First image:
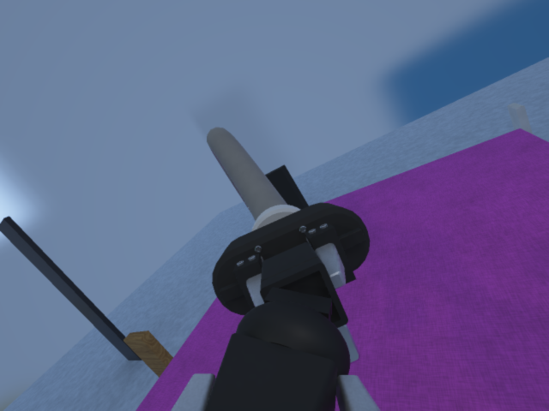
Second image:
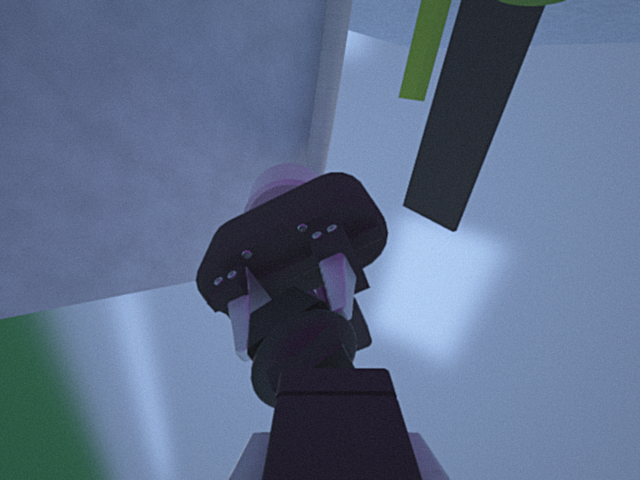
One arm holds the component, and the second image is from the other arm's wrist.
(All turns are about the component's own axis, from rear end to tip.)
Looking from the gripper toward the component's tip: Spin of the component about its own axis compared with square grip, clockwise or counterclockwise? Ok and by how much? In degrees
counterclockwise, 3°
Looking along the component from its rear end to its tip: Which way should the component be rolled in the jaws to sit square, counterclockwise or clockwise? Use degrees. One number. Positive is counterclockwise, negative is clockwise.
-3
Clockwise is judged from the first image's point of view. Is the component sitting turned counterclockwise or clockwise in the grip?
counterclockwise
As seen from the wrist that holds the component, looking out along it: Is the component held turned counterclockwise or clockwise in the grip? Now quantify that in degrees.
counterclockwise, 3°
